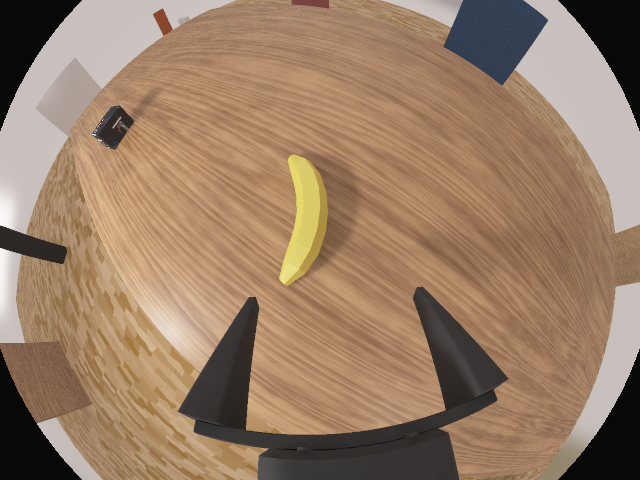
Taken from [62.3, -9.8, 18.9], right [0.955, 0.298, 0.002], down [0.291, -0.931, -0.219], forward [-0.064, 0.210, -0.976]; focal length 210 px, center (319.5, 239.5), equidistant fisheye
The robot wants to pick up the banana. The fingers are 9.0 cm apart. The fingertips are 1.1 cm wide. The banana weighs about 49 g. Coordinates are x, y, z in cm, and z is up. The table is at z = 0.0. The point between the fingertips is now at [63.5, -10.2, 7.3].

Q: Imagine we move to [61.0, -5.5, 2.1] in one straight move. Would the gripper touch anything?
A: No.

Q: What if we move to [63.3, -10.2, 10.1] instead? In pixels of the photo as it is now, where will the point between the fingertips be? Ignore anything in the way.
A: [339, 302]

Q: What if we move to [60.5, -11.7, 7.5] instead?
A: [277, 308]

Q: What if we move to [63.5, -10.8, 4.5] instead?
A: [332, 305]

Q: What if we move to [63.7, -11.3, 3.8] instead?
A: [332, 311]
